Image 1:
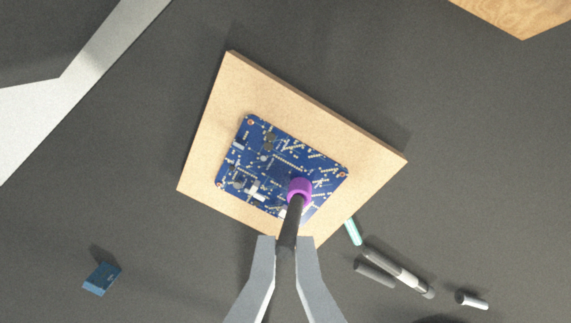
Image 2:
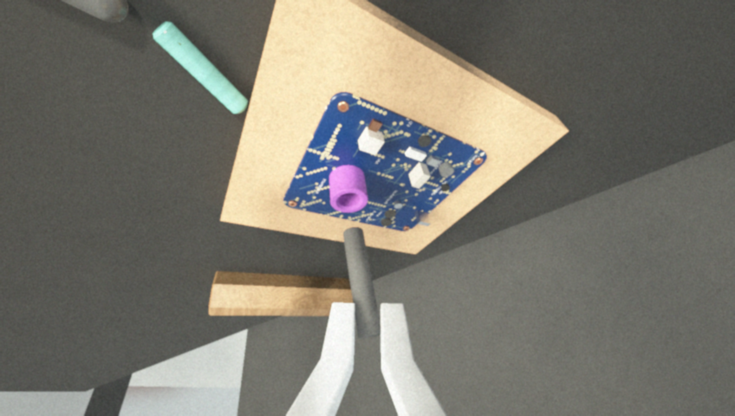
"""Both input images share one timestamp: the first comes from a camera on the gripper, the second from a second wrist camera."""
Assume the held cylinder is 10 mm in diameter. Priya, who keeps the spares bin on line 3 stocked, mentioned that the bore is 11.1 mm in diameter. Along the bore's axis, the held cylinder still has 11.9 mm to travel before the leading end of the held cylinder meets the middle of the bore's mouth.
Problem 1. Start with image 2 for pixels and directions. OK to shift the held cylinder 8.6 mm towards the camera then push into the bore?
Not yet. Tilt the held cylinder's back end 3° left and 7° towards the camera, pivoting on its leading end. Then make that move, and slide it straight in.
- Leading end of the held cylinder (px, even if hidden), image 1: x=297, y=200
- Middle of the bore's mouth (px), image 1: x=298, y=199
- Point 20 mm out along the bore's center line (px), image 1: x=296, y=218
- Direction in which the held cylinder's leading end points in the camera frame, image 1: [0.19, -0.39, 0.90]
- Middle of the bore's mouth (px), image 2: x=349, y=201
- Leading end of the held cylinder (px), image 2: x=352, y=231
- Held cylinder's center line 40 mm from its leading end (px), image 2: x=366, y=315
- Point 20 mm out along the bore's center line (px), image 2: x=353, y=236
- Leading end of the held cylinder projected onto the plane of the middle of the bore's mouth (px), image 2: x=350, y=212
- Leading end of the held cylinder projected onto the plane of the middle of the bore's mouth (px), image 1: x=298, y=190
